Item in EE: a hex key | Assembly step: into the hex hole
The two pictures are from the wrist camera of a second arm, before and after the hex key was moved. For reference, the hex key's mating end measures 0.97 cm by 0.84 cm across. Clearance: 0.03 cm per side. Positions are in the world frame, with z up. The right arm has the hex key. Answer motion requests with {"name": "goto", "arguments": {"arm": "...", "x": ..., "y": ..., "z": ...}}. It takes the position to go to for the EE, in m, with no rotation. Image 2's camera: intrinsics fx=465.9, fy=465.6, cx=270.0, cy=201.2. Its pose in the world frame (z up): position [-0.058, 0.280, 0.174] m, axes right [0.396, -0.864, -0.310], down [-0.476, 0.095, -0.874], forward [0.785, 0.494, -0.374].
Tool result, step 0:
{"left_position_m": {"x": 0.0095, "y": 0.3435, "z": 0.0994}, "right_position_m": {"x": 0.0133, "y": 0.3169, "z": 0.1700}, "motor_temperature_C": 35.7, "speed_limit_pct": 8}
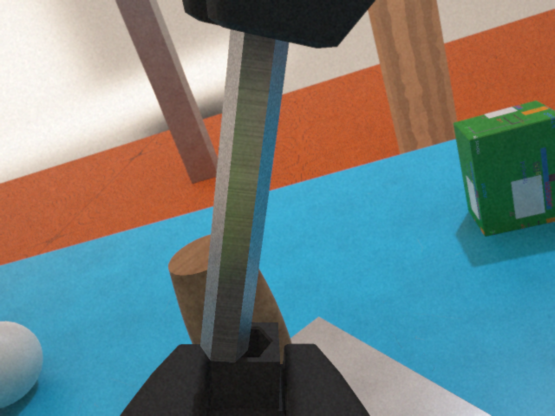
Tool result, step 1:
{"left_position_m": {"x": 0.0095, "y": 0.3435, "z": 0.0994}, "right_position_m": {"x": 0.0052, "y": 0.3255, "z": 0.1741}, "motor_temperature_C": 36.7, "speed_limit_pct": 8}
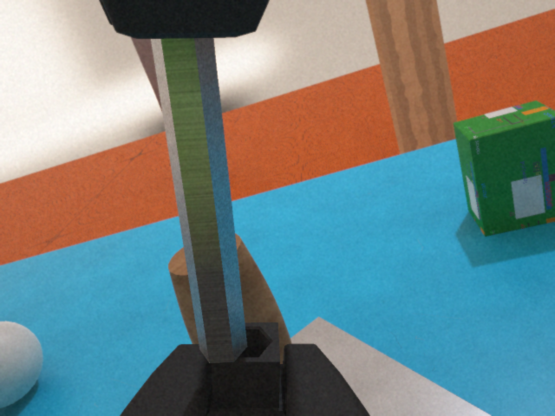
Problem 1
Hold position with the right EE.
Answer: {"name": "goto", "arguments": {"arm": "right", "x": 0.0052, "y": 0.3255, "z": 0.1741}}
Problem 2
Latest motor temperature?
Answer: 36.7 C
